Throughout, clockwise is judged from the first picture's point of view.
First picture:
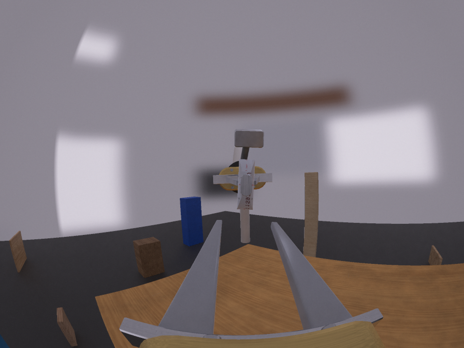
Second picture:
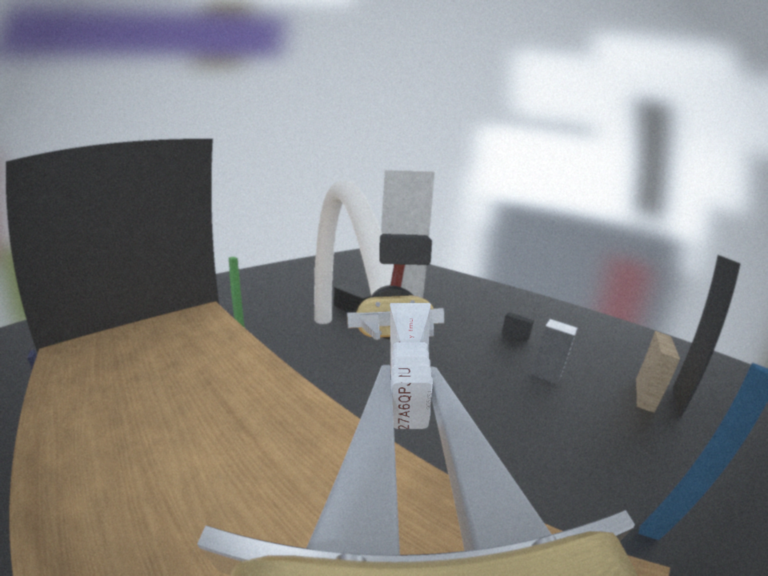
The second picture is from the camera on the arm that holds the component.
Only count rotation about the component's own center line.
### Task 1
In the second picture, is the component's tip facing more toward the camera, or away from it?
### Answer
away
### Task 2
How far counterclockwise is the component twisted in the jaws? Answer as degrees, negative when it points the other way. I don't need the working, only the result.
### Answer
-4.7
